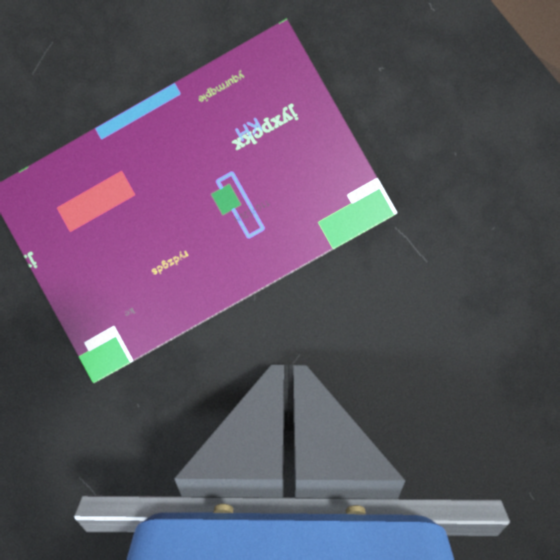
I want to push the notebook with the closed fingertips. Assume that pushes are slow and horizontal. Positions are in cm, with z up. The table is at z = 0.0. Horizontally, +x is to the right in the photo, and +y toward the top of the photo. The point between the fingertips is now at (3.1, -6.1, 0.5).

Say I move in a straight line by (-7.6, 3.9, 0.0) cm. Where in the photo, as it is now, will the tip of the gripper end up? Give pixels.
(90, 272)

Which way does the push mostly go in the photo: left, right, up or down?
left

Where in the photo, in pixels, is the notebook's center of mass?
(193, 204)

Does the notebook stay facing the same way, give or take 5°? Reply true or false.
false
